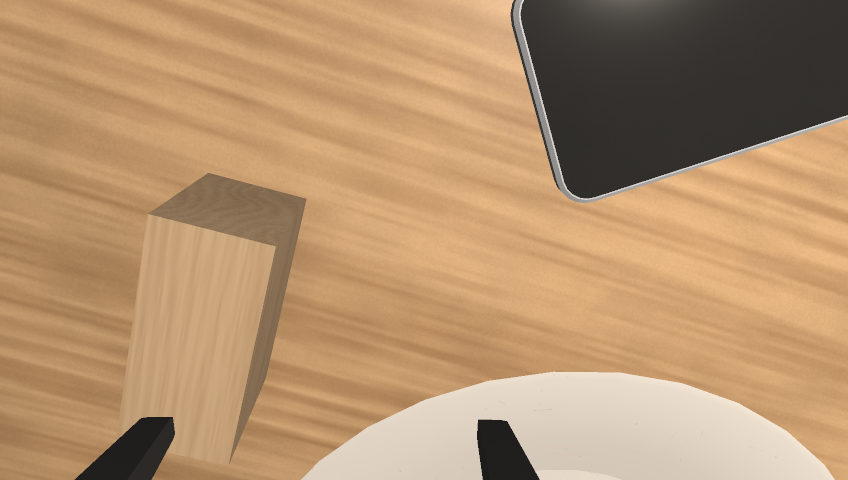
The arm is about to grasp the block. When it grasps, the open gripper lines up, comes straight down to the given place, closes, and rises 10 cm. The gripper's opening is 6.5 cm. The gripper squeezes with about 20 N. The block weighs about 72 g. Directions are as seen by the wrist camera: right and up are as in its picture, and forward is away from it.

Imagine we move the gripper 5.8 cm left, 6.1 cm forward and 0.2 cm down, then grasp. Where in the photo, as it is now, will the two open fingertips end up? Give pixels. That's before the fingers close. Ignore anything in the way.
(72, 370) and (279, 373)

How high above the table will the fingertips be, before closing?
3.2 cm

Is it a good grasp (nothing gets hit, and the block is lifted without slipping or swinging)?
Yes

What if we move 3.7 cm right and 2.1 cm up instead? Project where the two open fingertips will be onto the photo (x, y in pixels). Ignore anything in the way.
(349, 329) and (650, 333)

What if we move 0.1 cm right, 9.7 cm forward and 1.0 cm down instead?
(285, 372) and (458, 374)
